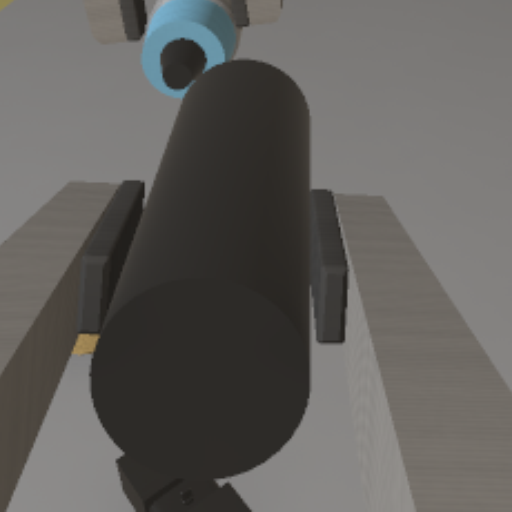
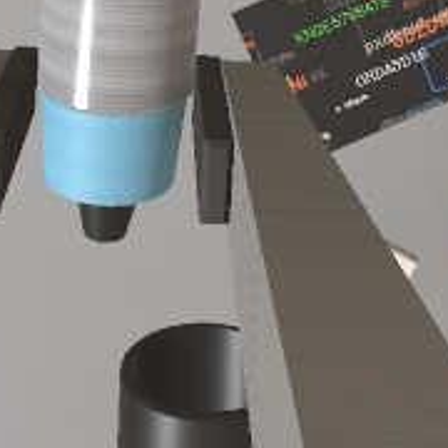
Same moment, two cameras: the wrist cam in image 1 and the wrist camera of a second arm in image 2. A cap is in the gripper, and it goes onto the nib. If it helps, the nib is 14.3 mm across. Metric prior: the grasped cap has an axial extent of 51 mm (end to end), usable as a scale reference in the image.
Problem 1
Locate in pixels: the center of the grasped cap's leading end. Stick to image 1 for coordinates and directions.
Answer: x=244, y=122
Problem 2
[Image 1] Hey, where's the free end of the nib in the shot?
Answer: x=177, y=76
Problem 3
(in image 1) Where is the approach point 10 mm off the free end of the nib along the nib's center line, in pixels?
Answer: x=165, y=108
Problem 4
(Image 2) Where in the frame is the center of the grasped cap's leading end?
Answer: x=206, y=366
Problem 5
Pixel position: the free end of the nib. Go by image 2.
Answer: x=105, y=231
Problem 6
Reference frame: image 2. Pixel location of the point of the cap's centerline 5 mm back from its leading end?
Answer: x=205, y=417
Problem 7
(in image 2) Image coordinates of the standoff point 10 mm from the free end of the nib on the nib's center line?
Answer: x=97, y=329
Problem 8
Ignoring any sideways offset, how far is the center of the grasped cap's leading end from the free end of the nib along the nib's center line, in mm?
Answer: 14.0 mm
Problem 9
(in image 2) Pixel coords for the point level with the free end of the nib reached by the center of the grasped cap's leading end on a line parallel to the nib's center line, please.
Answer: x=217, y=230
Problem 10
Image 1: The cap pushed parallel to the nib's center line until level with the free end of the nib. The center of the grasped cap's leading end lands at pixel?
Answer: x=253, y=75
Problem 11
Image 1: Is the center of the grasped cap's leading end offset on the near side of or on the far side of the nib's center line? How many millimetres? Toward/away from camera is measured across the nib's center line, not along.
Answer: 3.3 mm to the near side
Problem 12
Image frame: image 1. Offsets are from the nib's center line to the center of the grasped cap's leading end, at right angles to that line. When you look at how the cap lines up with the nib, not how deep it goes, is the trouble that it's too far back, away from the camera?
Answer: No
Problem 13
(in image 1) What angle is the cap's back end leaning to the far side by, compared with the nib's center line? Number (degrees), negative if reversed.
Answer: -5
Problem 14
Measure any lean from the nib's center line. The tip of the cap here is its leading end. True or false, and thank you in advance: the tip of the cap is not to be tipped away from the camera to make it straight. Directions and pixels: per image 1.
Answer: True
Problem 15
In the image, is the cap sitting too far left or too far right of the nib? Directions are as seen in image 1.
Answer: Right
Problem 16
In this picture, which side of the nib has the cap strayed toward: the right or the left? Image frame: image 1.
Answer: It has strayed toward the right.
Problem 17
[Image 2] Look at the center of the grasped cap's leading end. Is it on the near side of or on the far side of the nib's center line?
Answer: far side
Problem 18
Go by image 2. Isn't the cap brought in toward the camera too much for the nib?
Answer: No
